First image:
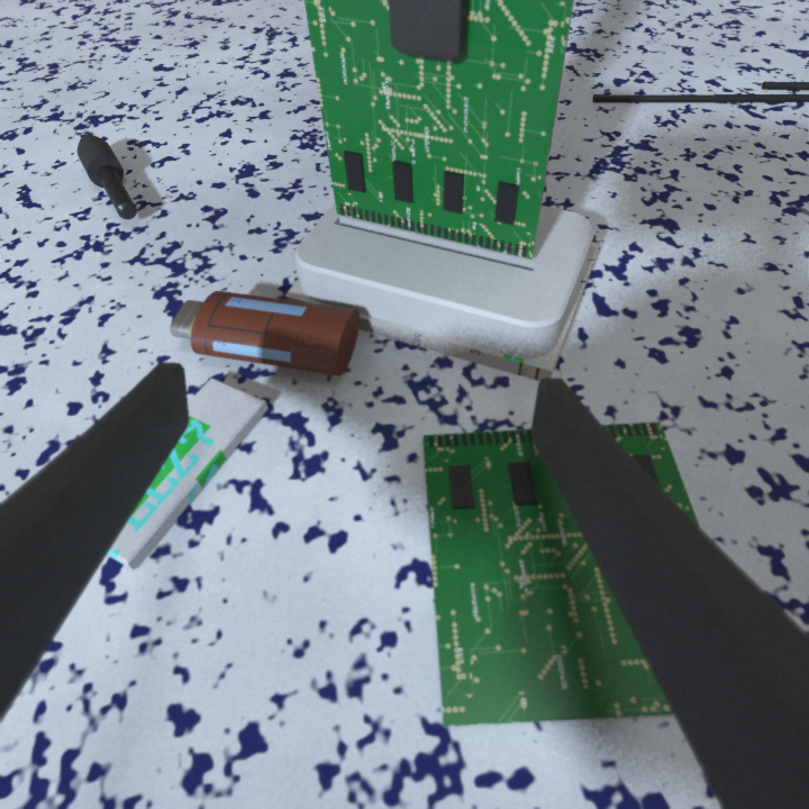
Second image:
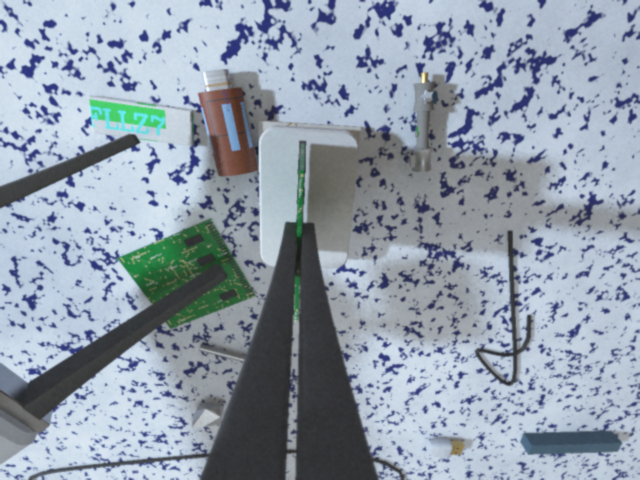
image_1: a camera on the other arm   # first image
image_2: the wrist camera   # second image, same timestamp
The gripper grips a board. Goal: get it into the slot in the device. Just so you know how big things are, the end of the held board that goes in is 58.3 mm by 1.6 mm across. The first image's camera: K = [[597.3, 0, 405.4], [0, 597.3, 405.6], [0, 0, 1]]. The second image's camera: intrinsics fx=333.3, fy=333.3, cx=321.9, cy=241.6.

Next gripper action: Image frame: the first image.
It's lined up and straight, so push it straight in.
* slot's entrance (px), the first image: x=430, y=242
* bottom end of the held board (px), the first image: x=430, y=234
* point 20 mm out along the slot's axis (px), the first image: x=430, y=177
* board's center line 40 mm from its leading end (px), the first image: x=429, y=86
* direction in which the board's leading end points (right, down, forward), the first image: [0.04, 0.61, 0.79]
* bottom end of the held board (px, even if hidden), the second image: x=300, y=200
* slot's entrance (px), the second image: x=300, y=199
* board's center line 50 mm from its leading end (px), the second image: x=299, y=238
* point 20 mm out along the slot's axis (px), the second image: x=300, y=211
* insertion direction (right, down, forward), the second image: [-0.05, -0.40, 0.91]
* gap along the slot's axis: 2.6 mm
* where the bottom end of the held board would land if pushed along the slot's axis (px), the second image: x=300, y=199
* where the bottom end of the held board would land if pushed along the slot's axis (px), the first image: x=430, y=242
